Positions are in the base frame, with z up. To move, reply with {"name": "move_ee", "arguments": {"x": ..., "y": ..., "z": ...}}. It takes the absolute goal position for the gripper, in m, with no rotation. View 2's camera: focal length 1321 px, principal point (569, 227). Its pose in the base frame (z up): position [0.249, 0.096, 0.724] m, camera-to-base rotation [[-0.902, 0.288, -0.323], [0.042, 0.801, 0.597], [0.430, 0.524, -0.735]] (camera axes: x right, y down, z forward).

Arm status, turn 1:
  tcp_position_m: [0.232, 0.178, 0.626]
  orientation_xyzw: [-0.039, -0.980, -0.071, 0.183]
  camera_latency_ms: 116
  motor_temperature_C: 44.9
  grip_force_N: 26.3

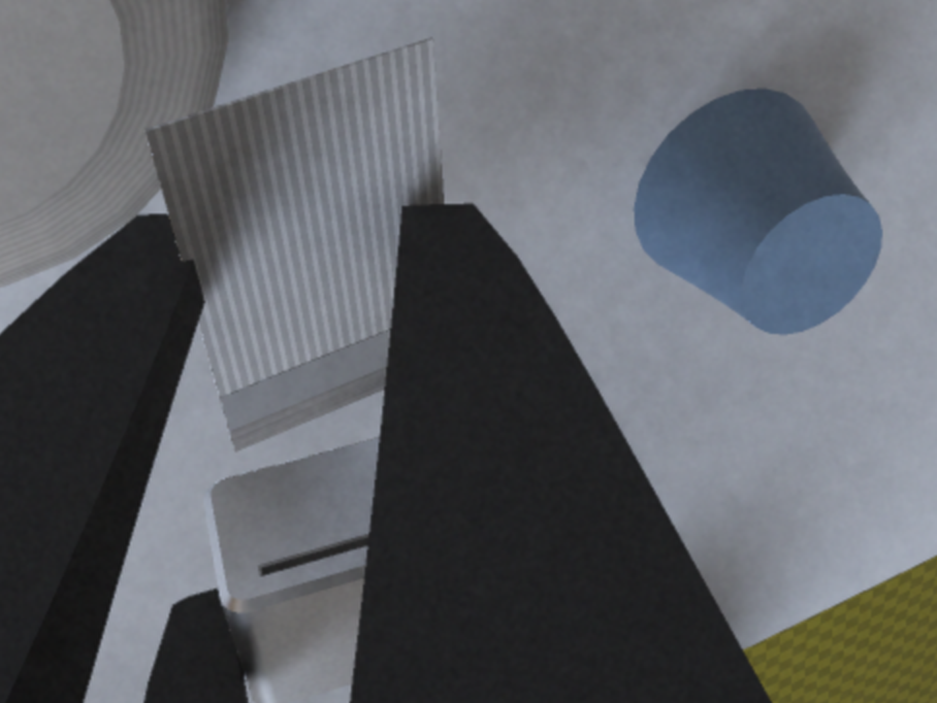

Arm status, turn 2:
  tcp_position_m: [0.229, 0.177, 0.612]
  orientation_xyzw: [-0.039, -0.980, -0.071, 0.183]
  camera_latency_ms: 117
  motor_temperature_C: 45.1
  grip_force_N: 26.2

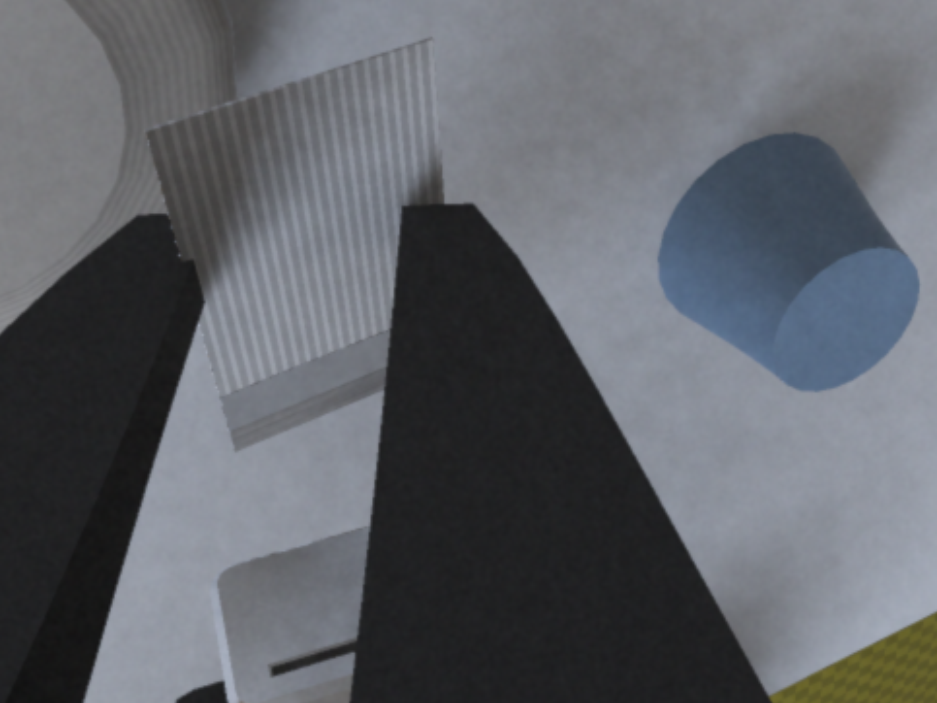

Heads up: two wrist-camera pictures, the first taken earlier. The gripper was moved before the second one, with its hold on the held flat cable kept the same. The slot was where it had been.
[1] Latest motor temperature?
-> 45.1 C
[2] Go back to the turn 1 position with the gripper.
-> {"name": "move_ee", "arguments": {"x": 0.232, "y": 0.178, "z": 0.626}}
